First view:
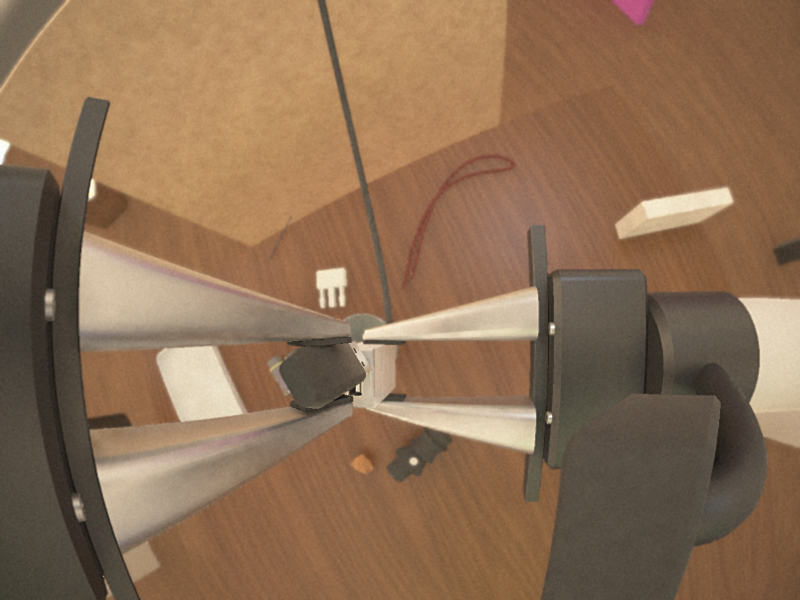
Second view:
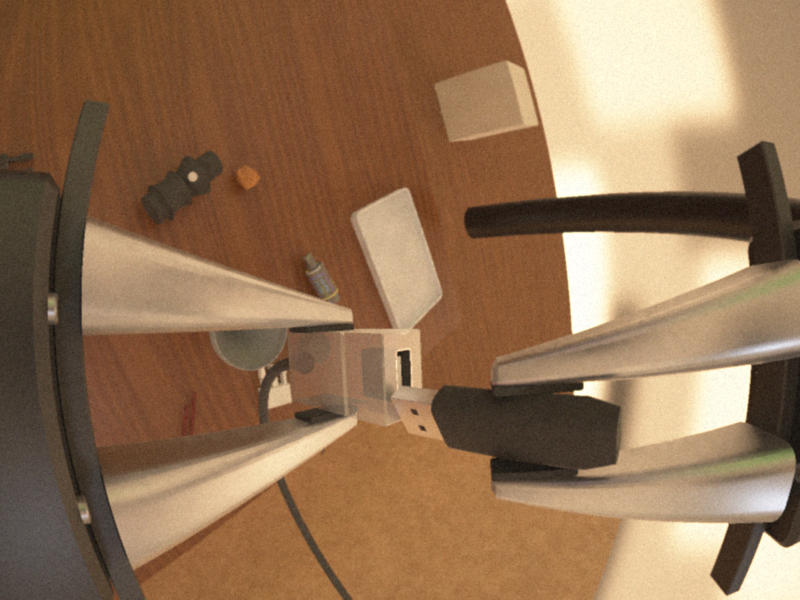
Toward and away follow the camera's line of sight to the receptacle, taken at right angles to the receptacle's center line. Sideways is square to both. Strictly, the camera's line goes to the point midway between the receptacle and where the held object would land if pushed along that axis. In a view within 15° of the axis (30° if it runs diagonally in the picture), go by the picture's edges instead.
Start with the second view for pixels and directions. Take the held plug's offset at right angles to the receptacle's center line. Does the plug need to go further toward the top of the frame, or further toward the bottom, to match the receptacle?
Further toward the top
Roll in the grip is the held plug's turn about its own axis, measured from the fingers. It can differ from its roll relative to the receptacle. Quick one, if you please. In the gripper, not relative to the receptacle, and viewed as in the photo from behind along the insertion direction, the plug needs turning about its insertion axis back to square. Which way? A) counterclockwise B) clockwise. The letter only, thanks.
B
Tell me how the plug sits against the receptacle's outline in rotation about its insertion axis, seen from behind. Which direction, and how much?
Counterclockwise, 31 degrees
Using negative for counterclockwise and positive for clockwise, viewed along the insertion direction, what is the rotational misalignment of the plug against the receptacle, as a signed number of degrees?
-31°
